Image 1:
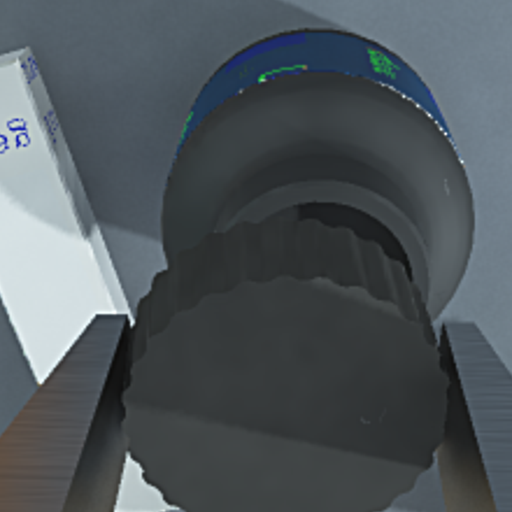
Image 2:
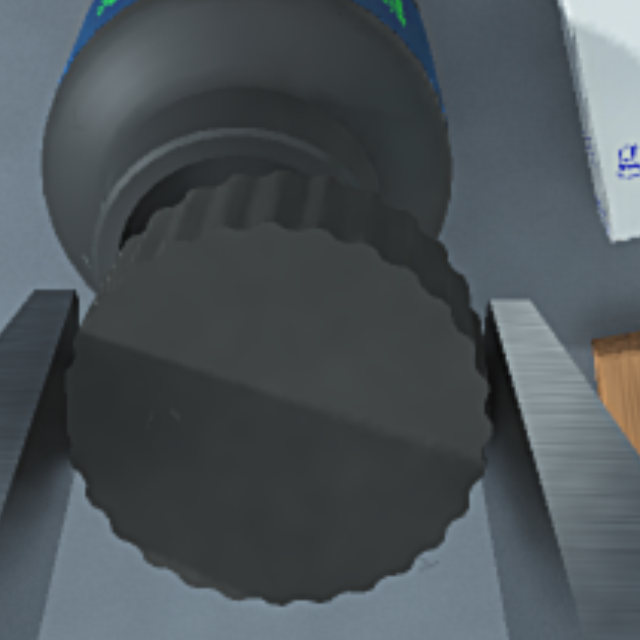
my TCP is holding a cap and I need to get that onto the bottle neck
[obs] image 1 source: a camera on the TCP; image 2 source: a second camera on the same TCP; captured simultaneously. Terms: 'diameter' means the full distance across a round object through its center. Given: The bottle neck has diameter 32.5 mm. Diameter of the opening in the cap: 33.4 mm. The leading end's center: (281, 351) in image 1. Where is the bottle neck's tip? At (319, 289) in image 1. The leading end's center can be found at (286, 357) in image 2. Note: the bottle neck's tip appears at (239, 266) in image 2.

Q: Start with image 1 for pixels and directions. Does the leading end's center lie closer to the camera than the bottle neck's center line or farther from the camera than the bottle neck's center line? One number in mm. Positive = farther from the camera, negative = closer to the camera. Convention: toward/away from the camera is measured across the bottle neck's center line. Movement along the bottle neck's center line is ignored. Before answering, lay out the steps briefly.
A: Image 1: leading end at (281, 351), bottle neck at (319, 289)
Image 2: leading end at (286, 357), bottle neck at (239, 266)
Let g be the gap along the axis, d the offset away from image 1's camera, and s the offset to the right in image 1
s ≈ -5.2 mm
In image 1 it looks 7.7 mm out along the axis: 0.42 g + 0.91 d + 0.04 s = 7.7
In image 2 it looks 8.4 mm out along the axis: 0.48 g - 0.87 d + 0.08 s = 8.4
Solving: g = 18.6 mm, d = 0.1 mm
Final answer: 0.1
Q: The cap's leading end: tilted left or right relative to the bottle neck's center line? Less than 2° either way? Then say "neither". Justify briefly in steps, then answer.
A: Leading end at (281, 351)
10 mm back along its center line: (285, 398)
If it were straight, that would be at (279, 391)
The difference has a component of 5.7 px right
At about 8.39 px/mm, that's 5.7 / 8.39 = 0.7 mm
Its rear end leans asin(0.7 / 10) = 4° that way, so its leading end points left
Final answer: left
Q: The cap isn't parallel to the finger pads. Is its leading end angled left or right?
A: left
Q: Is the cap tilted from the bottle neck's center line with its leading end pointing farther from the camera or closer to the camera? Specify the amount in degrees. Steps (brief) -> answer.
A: If it were straight, the cap would be seen about 28° from end-on
It's seen about 34° from end-on
Its rear end leans 34 - 28 = 6° farther from the camera, so its leading end points closer to the camera
Final answer: 6° closer
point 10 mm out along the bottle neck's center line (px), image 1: (321, 321)
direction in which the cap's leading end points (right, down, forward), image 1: [-0.06, -0.52, 0.85]
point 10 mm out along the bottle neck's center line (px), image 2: (236, 313)
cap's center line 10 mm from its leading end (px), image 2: (277, 405)
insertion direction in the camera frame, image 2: [0.01, -0.48, 0.88]
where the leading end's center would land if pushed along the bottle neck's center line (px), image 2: (287, 266)
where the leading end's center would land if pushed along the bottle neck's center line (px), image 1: (282, 290)
